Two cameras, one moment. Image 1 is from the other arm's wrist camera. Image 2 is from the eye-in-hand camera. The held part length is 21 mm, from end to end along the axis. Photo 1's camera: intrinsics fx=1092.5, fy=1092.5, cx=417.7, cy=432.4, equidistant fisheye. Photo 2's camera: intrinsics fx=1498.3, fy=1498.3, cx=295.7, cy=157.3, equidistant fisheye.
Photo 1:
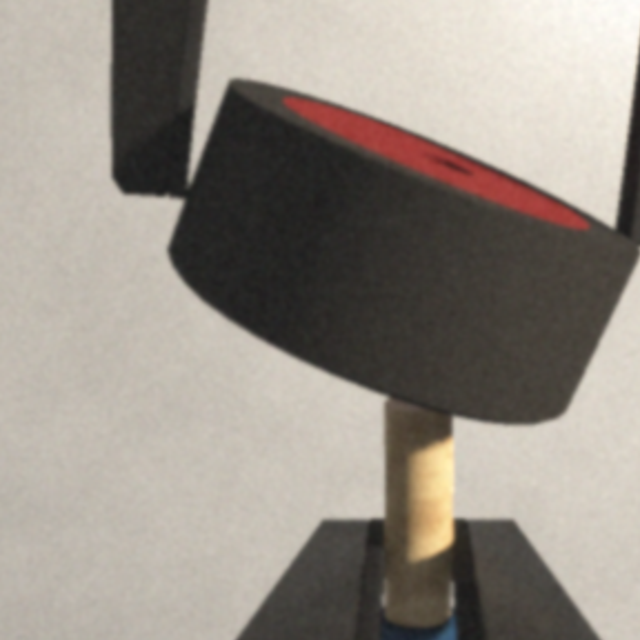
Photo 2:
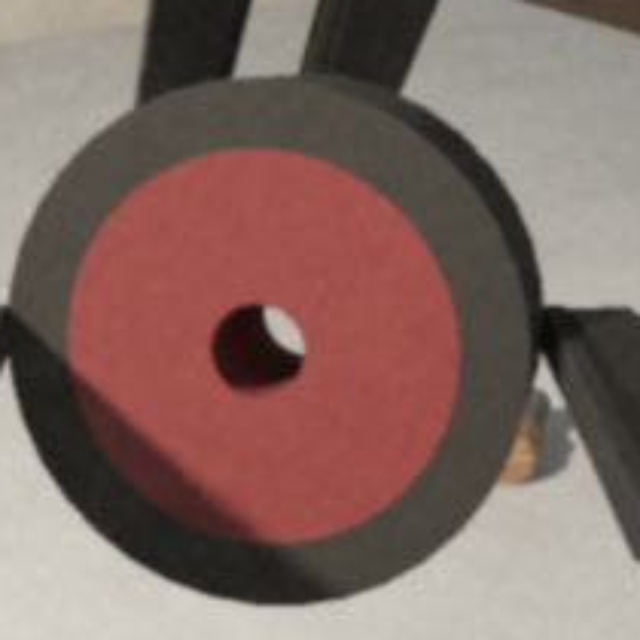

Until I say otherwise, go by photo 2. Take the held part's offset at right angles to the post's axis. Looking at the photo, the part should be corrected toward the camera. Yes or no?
Yes
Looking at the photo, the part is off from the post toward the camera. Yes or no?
No
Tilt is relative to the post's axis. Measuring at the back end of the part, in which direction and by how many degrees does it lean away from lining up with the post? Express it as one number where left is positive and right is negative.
+16°
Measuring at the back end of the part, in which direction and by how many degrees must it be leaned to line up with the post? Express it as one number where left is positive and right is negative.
-16°
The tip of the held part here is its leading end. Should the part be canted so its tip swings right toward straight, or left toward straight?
Left
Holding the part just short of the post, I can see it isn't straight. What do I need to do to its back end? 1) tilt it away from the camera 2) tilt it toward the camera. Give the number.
1
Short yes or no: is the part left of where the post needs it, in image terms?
No
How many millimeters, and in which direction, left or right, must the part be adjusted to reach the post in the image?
5.4 mm, left
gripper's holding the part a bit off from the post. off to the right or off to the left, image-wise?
to the right
